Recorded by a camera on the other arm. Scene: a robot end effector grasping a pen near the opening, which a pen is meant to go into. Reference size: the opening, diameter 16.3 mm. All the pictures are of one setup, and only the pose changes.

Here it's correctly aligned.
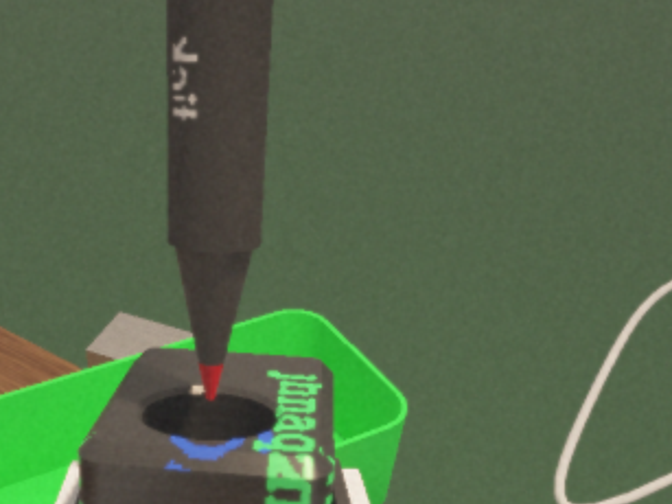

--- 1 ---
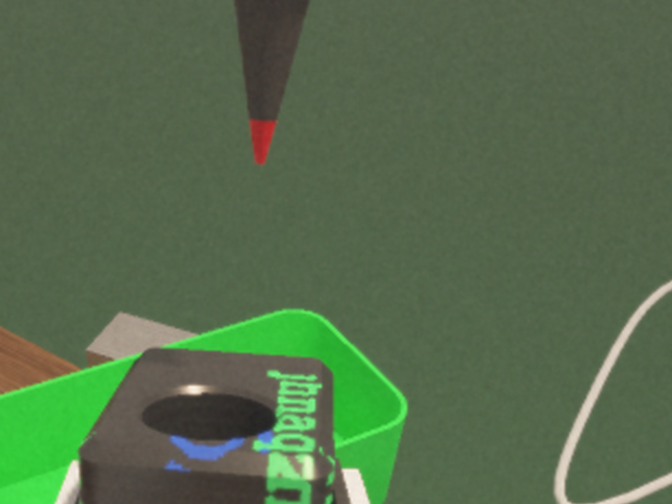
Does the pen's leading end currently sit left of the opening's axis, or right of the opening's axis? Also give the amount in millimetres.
right, 5 mm
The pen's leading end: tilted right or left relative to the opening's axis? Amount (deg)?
left, 1 degree
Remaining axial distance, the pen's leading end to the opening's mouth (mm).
27 mm

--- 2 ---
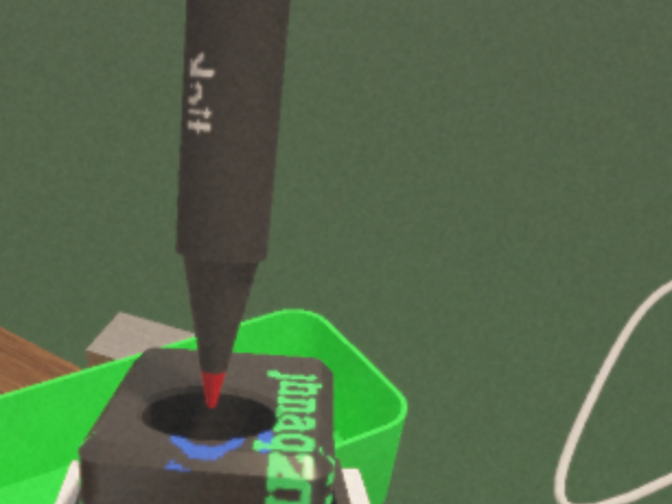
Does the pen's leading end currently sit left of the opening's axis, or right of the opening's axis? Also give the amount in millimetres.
0 mm
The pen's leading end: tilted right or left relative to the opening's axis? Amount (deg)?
left, 2 degrees
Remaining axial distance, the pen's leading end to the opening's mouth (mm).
0 mm
